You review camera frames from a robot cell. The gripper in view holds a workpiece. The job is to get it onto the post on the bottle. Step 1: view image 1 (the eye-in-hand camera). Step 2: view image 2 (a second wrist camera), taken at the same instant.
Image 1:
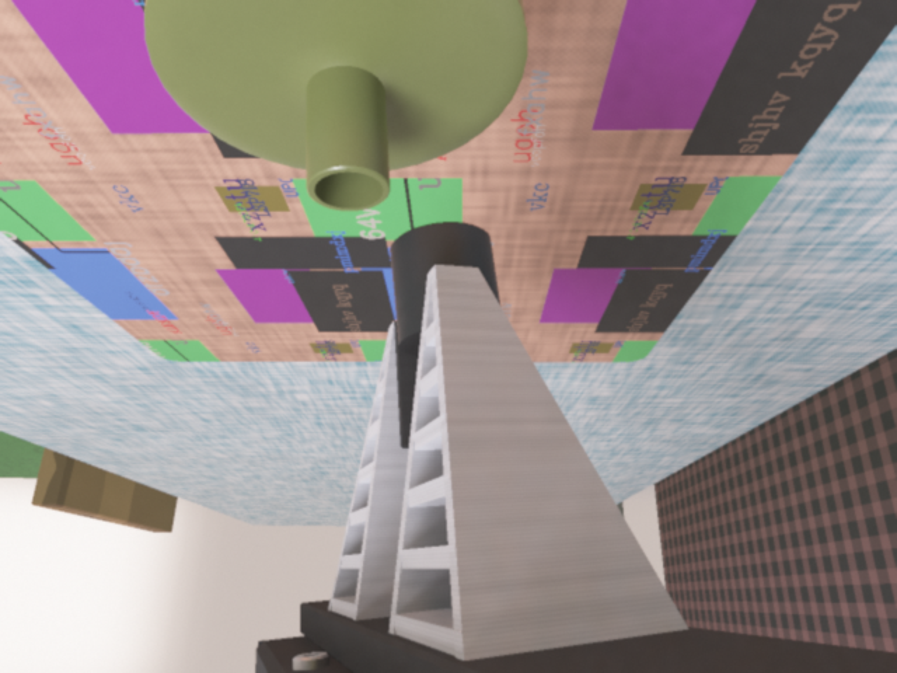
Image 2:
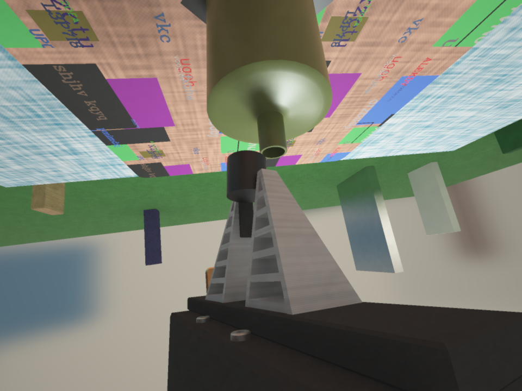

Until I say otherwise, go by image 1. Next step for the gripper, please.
Swing the workpiece's rear end 2.3° to the left, pivoting on its leading end. Shift the workpiece 13.3 mm to the left and 5.5 mm nearer to the camera. Then push it straight on.
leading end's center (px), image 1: (440, 245)
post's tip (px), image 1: (349, 191)
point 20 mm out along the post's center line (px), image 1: (352, 318)
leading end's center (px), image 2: (246, 159)
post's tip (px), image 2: (273, 152)
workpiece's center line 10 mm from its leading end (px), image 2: (247, 182)
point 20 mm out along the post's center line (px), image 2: (277, 195)
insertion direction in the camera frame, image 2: [-0.08, -0.95, 0.31]
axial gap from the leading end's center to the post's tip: 6.7 mm
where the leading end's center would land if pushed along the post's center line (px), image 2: (245, 145)
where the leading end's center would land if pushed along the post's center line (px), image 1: (437, 206)

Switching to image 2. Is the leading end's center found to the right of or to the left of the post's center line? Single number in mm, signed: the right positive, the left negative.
-11.5
